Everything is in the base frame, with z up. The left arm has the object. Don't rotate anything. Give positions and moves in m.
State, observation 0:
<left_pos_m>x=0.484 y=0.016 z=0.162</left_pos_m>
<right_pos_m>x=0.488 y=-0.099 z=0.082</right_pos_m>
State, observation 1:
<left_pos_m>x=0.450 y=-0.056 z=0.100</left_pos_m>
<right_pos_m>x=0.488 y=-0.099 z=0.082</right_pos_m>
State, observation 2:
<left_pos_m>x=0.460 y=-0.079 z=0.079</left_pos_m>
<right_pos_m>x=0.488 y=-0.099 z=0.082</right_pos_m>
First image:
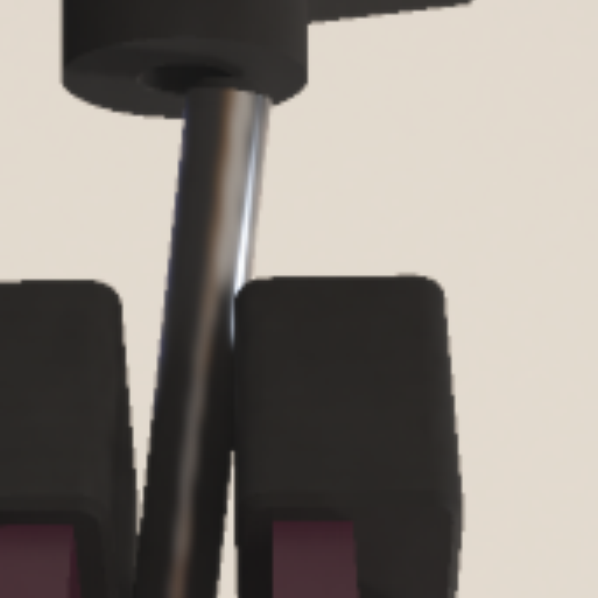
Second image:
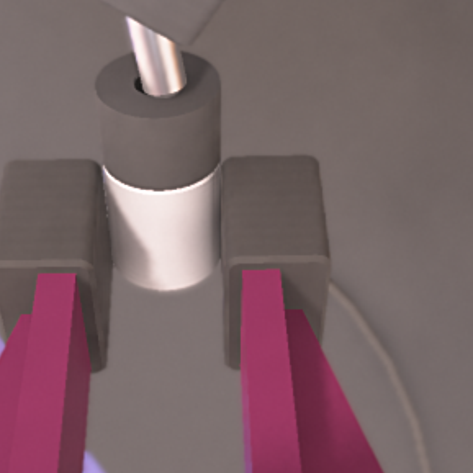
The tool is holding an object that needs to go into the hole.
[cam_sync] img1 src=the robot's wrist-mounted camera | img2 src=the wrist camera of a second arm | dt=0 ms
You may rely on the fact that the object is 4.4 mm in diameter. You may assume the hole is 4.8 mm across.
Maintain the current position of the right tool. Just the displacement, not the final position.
x=0.000 y=0.000 z=0.000
